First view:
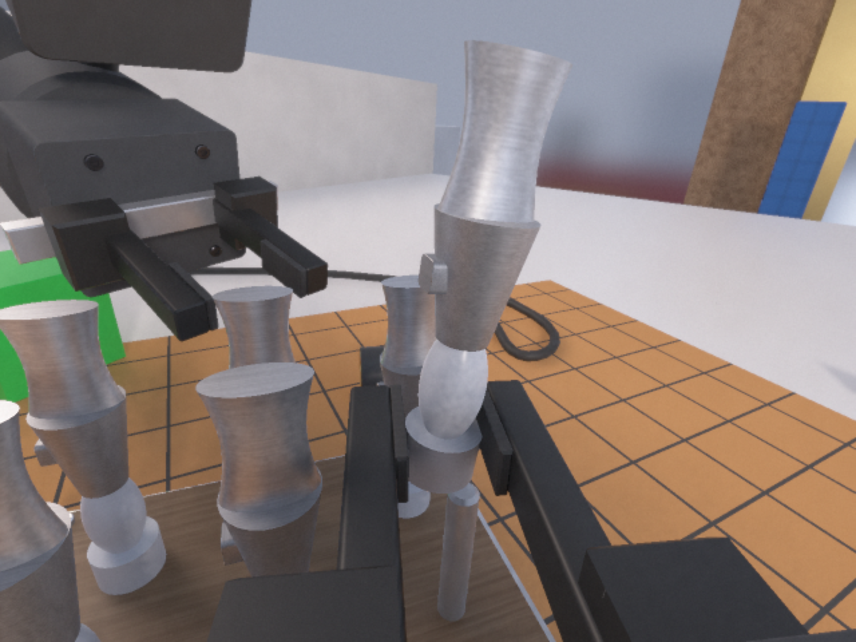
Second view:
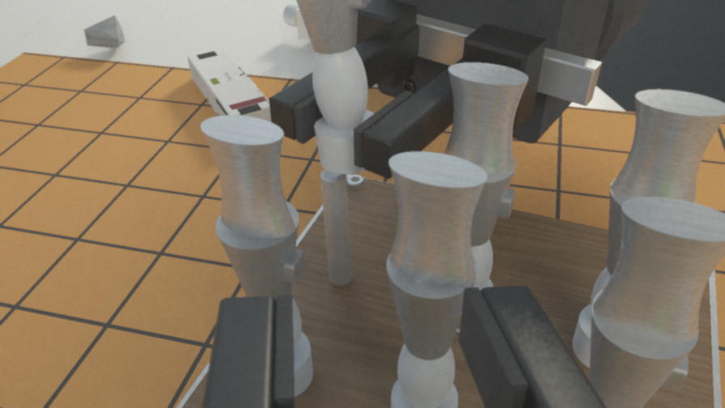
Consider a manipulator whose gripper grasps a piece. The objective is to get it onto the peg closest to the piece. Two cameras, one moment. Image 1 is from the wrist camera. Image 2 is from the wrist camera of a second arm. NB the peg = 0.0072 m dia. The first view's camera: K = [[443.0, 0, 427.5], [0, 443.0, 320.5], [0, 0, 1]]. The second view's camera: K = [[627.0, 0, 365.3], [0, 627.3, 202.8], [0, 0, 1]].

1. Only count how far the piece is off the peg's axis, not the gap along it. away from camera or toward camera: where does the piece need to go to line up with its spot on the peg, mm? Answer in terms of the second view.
away from camera, 4 mm
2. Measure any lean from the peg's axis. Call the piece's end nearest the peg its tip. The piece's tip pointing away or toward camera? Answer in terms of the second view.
toward
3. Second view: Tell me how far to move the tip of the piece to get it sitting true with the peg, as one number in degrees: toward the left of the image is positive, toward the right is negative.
5°
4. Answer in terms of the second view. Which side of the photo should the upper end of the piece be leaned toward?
The right.
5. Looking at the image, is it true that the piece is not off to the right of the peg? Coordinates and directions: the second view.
No
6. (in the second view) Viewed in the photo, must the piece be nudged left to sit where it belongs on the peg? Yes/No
Yes
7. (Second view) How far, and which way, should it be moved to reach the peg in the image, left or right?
5 mm left
